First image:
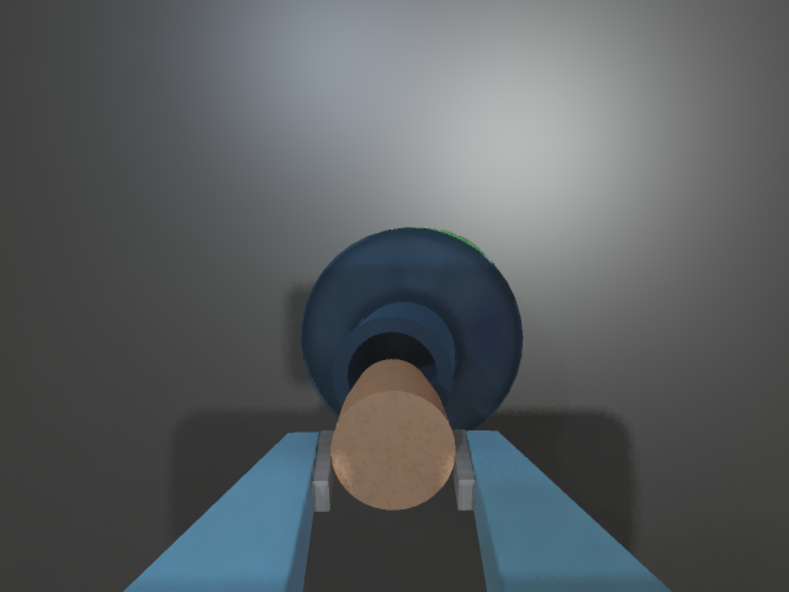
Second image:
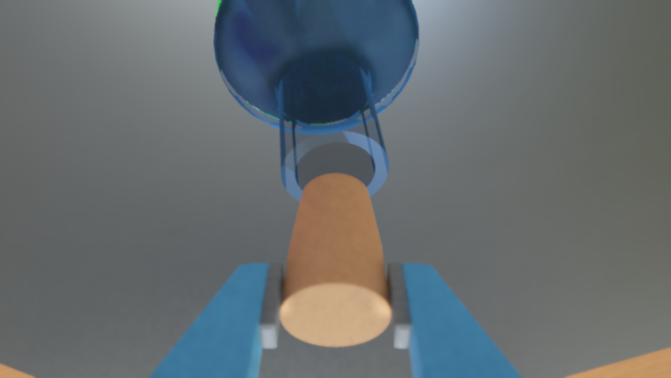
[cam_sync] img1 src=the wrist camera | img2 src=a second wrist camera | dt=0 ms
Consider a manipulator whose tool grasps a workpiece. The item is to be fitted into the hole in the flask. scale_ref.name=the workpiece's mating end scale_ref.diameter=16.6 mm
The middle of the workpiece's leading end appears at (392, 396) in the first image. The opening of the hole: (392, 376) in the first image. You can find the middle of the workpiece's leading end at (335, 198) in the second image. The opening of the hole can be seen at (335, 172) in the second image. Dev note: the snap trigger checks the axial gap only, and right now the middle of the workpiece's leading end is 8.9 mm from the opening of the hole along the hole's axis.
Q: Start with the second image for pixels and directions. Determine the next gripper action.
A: Swing the workpiece's back end 5 degrees right and 4 degrees away from the camera, pivoting on its leading end. Move the workpiece 0.7 mm right and 1.7 mm away from the camera. Then slide it straight in.
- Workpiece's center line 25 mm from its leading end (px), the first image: (393, 445)
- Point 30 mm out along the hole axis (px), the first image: (373, 416)
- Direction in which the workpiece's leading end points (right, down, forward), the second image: [0.00, -0.68, 0.74]
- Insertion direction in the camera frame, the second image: [-0.10, -0.72, 0.69]
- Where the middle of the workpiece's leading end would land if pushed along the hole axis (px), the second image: (331, 167)
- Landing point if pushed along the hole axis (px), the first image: (396, 385)

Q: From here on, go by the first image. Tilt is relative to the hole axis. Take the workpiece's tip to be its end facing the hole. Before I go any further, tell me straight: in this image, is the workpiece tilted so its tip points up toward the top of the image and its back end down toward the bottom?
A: Yes

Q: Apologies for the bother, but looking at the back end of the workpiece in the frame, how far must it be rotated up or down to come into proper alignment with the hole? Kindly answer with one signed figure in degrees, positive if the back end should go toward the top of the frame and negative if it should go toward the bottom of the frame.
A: +4°
